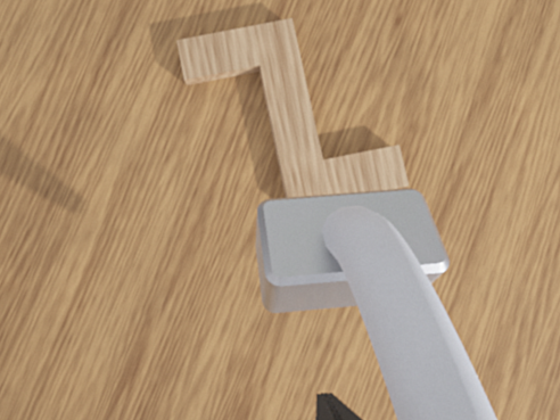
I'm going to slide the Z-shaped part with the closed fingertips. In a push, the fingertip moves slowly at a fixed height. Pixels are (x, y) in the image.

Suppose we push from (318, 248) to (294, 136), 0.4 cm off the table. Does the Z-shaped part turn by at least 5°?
No
